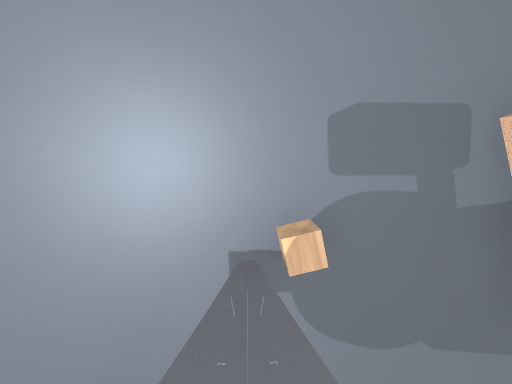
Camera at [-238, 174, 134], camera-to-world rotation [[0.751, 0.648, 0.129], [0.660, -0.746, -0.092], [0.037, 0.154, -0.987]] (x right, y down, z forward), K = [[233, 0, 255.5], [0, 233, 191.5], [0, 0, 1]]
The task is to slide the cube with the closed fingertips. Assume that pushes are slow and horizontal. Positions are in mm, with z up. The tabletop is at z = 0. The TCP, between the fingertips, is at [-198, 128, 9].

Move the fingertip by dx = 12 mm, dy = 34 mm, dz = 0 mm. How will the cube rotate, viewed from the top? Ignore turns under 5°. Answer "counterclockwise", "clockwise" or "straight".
clockwise

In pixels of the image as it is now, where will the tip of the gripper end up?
[302, 232]

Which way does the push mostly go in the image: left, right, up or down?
right

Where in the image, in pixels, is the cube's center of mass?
[300, 245]

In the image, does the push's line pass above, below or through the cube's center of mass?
Above it
